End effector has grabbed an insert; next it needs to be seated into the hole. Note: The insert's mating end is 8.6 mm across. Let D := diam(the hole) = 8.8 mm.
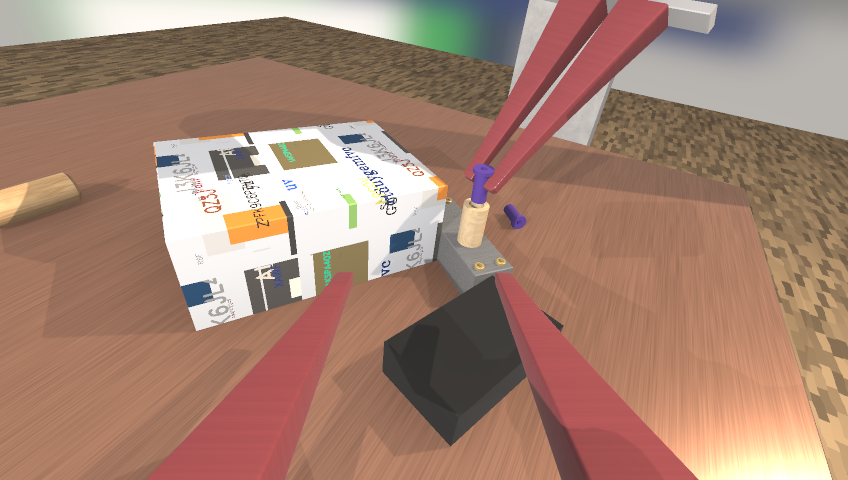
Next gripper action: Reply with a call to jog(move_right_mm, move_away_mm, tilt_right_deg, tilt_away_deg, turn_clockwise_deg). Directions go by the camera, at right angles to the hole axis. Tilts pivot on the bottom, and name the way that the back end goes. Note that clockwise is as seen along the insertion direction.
jog(-0.5, -0.6, 2, 0, 0)
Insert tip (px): (478, 200)
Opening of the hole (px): (476, 204)
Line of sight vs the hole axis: 60°
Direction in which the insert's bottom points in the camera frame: [-0.07, 0.80, 0.59]
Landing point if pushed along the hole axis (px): (477, 204)
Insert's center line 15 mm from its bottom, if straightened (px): (483, 176)
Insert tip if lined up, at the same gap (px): (477, 200)
